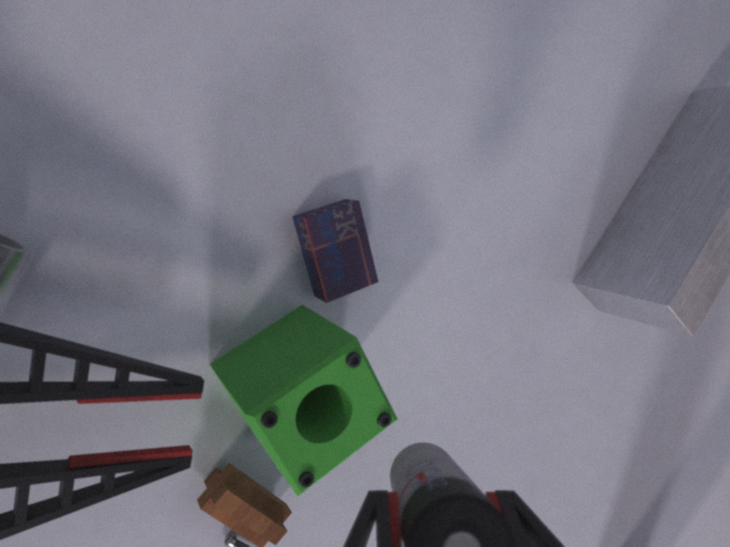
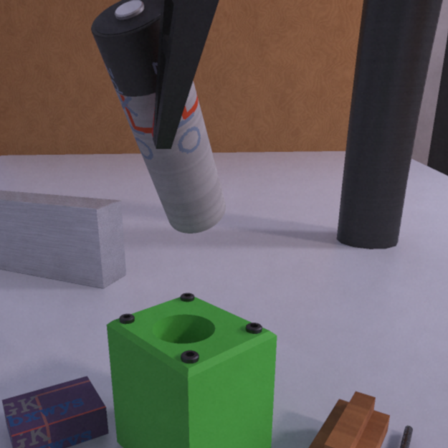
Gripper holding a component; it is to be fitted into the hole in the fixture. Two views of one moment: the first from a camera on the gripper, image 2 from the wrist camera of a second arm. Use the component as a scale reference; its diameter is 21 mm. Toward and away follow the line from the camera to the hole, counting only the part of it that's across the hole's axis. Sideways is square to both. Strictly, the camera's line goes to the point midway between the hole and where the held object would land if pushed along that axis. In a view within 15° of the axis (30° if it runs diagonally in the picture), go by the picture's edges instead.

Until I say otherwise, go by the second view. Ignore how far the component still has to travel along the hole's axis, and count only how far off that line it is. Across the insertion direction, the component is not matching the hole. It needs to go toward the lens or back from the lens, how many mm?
Toward the lens, 19.4 mm.
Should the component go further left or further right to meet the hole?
left
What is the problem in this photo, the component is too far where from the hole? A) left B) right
B
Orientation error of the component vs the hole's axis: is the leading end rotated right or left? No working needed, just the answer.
right
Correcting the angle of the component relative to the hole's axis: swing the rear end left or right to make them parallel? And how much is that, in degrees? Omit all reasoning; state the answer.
right, 13°
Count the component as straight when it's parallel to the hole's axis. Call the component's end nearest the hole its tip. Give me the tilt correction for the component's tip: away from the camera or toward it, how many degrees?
Toward the camera, 31°
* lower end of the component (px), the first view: [423, 476]
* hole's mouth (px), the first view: [324, 414]
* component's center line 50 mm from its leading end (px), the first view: [446, 521]
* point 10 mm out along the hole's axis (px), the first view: [336, 425]
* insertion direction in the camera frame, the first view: [-0.46, -0.17, 0.87]
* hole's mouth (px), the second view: [183, 328]
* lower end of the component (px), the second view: [196, 212]
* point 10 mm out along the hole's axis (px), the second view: [182, 301]
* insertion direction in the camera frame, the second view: [0.04, 0.93, 0.35]
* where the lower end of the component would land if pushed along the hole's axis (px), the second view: [198, 304]
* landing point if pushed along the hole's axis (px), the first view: [369, 429]
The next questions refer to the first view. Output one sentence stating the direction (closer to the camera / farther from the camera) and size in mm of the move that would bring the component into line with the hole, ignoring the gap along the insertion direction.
Move it 19.0 mm closer to the camera.
